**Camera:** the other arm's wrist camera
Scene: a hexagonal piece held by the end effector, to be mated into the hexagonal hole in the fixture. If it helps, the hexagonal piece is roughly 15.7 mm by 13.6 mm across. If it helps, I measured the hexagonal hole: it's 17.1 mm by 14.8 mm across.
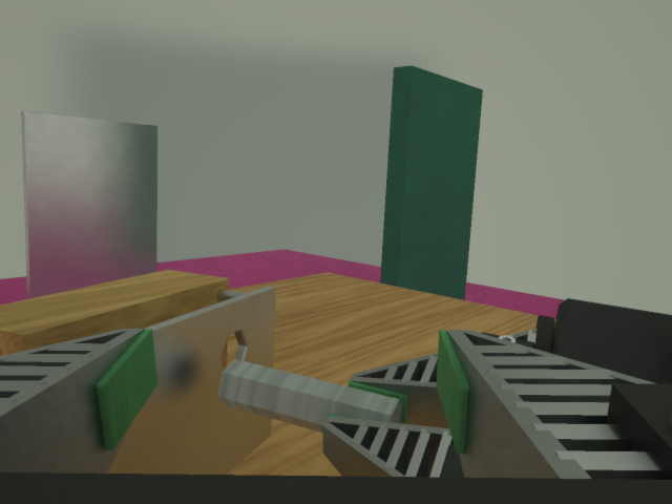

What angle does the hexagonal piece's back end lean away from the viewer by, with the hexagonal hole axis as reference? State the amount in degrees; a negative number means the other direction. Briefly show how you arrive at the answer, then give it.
If it were straight, the hexagonal piece would be seen about 59° from end-on
It's seen about 62° from end-on
Its back end leans 62 - 59 = 3° away from the viewer, so its tip points toward the viewer
=> 3
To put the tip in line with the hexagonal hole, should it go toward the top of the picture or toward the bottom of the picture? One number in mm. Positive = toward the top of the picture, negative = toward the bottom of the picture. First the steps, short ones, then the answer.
Tip at [230, 382], hexagonal hole at [234, 352]
Gap along the axis ≈ 9.3 mm
Pushed straight in, it lands at [207, 377]
Its miss has a component of 29.4 px toward the bottom of the picture
Scale that way ≈ 2.9 px/mm
Offset = 29.4 / 2.9 = 10.1 mm
=> 10.1
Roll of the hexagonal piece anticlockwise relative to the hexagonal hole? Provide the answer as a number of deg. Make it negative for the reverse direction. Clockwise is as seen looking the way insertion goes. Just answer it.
15
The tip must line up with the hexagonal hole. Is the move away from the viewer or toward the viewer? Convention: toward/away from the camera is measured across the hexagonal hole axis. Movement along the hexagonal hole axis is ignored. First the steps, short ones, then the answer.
Tip at [230, 382], hexagonal hole at [234, 352]
Gap along the axis ≈ 9.3 mm
Pushed straight in, it lands at [207, 377]
Its miss has a component of 20.2 px toward the viewer
Scale that way ≈ 1.51 px/mm
Offset = 20.2 / 1.51 = 13.4 mm
=> away
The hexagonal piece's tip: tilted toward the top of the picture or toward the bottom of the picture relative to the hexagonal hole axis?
up
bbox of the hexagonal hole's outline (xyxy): [221, 331, 246, 374]
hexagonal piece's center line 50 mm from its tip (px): [372, 419]
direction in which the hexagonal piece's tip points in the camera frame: [-0.93, -0.14, 0.35]
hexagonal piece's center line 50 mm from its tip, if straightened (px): [371, 414]
